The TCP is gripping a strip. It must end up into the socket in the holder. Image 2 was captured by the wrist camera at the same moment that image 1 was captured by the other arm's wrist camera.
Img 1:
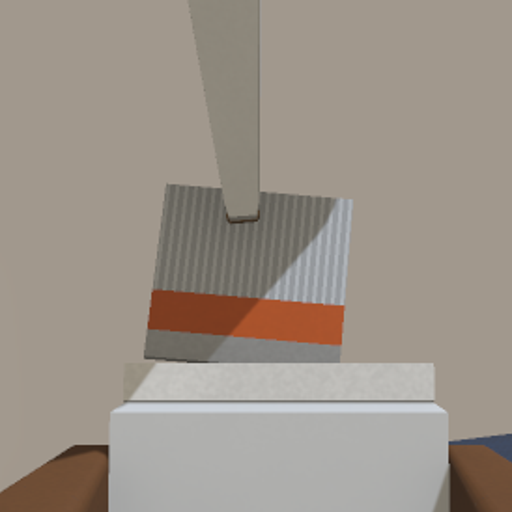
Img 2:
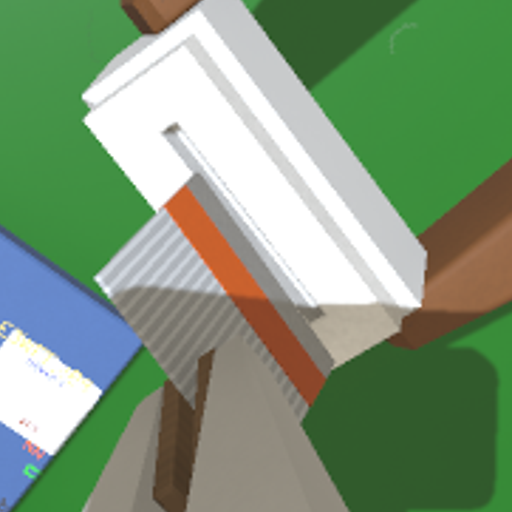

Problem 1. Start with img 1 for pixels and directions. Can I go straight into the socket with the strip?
No. Tilt the strip's back end 5° left and 8° toward the camera, pivoting on its leading end. Shift the strip 5.1 mm right and 0.8 mm toward the camera. Then push it straight in.
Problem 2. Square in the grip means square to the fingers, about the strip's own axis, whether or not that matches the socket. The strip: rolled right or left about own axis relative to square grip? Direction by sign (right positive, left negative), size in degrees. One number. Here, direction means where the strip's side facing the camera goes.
-1
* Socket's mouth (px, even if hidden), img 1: [278, 375]
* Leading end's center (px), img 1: [241, 365]
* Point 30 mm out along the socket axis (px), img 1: [278, 164]
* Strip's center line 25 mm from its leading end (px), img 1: [258, 202]
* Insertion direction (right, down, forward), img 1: [0.00, 0.99, -0.13]
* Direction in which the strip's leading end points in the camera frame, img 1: [-0.09, 0.96, -0.27]
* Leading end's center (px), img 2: [265, 270]
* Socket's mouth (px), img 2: [244, 226]
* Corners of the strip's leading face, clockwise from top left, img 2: [192, 176], [199, 171], [335, 361], [328, 365]
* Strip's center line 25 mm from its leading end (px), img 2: [185, 379]
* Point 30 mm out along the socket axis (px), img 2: [192, 356]
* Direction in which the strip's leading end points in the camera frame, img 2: [0.32, -0.44, 0.84]
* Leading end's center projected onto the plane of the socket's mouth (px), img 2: [266, 265]
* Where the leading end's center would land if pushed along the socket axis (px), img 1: [241, 376]
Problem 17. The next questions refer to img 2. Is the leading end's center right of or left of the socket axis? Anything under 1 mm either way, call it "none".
Right
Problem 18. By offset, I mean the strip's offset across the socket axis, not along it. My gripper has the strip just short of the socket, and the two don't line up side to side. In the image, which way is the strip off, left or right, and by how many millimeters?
Right, 3.9 mm
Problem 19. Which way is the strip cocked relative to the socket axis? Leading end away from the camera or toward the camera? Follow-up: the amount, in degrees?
Toward, 4°
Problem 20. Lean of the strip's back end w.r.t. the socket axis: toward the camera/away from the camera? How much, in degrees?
Away, 4°
